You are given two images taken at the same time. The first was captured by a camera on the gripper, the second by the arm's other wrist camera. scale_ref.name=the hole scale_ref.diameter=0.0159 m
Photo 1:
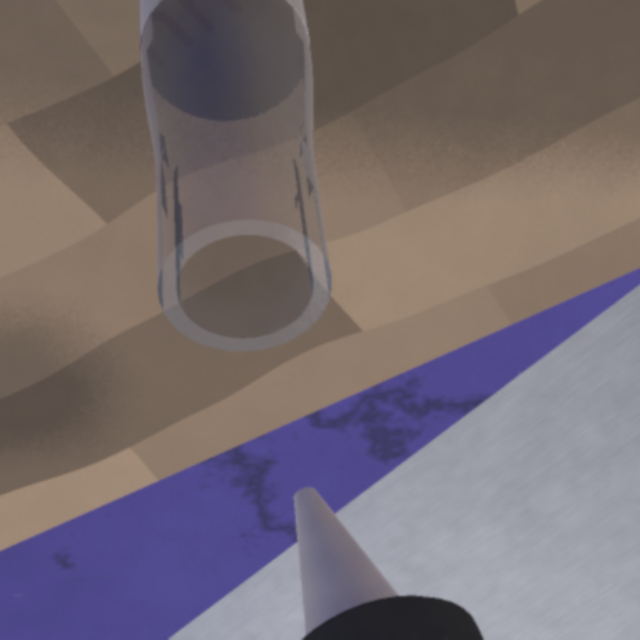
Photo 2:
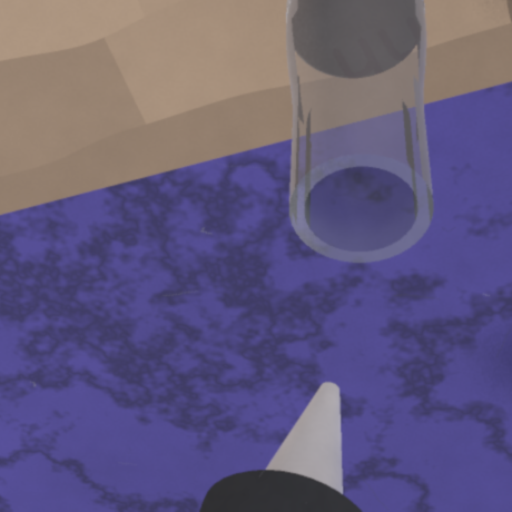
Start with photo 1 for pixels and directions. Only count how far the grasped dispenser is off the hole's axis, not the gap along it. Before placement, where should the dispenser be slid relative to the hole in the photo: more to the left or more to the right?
It should be slid more to the left.

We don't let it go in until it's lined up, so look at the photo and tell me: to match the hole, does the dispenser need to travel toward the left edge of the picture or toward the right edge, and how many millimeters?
Toward the left edge, 4.2 mm

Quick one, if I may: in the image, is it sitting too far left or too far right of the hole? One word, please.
right

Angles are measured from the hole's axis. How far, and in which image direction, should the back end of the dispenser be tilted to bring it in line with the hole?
12° to the left

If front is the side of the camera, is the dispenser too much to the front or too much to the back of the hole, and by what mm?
Too much to the front, 1.1 mm.
